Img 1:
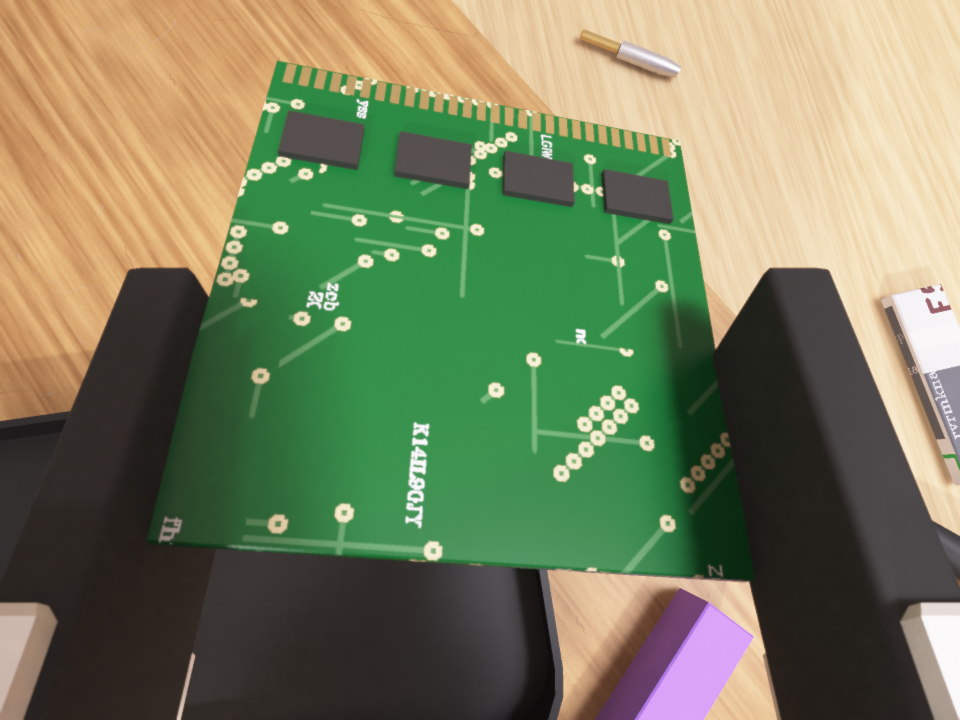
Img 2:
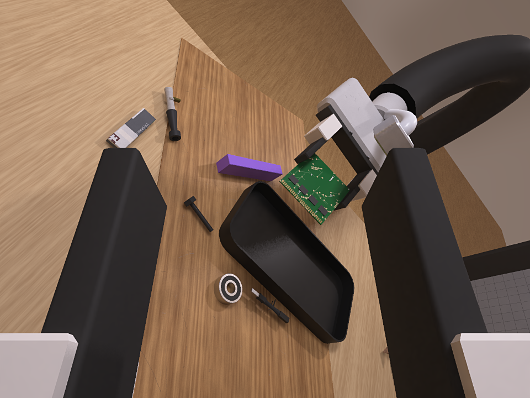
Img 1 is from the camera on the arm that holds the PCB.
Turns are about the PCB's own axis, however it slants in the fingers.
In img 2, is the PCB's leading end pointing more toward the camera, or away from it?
toward
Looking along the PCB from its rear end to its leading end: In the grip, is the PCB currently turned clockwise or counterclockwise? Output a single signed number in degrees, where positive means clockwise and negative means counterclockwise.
12
